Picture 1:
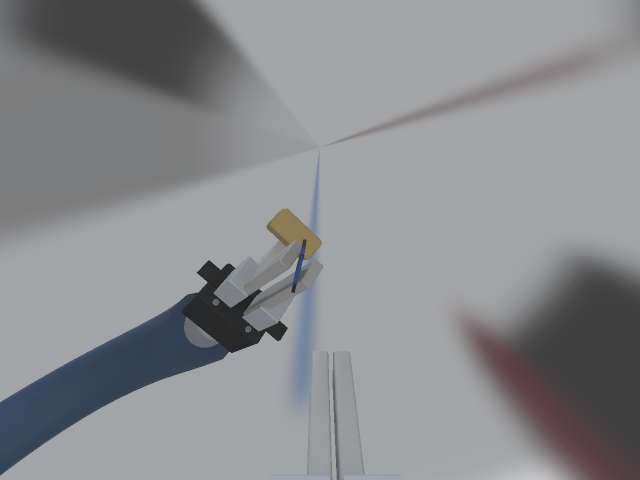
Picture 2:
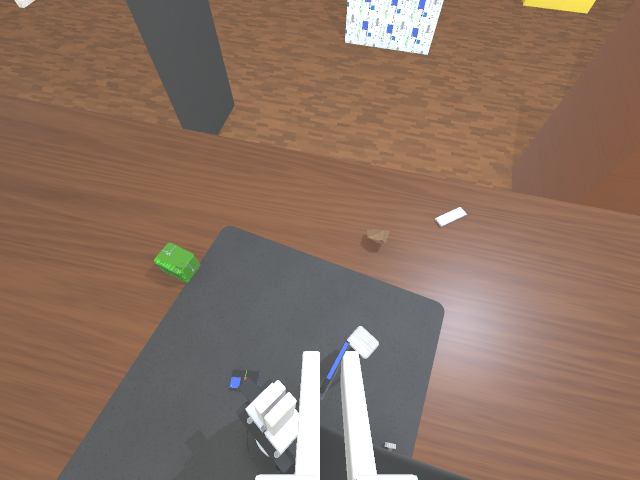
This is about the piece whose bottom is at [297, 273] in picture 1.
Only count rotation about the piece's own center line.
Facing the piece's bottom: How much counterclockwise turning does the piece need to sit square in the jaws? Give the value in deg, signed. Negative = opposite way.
-30.2
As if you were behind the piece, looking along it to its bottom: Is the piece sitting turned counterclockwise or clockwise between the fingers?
clockwise
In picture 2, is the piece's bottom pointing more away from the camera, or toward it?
away
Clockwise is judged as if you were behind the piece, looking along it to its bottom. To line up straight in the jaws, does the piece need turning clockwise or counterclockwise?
counterclockwise
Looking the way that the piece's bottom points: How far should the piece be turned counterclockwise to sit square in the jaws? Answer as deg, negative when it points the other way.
30.2
